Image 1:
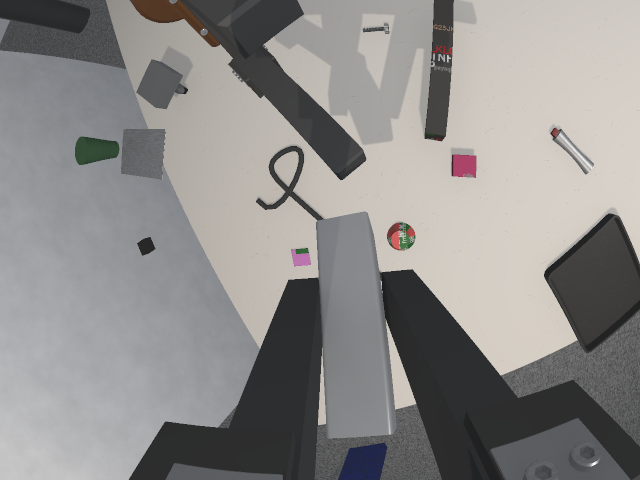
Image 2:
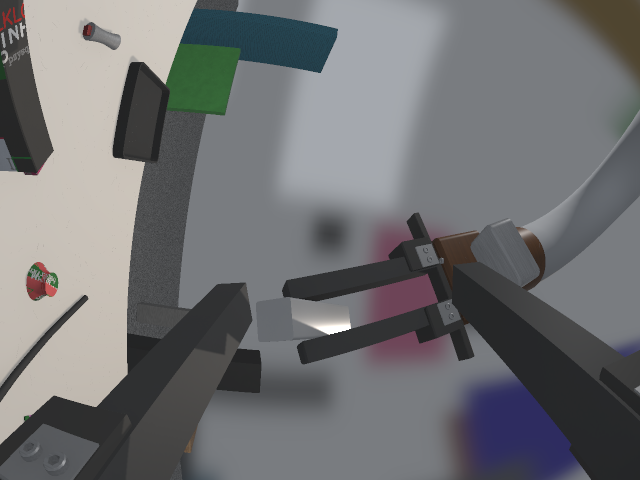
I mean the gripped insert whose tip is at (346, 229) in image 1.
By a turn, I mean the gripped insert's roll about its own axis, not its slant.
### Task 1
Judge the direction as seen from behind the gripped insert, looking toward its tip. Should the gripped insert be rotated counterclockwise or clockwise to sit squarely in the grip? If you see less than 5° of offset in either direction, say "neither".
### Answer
clockwise
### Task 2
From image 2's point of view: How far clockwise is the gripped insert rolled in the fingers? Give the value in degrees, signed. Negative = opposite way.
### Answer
11
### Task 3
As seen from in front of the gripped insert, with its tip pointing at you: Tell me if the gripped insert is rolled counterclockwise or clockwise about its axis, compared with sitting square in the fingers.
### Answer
clockwise
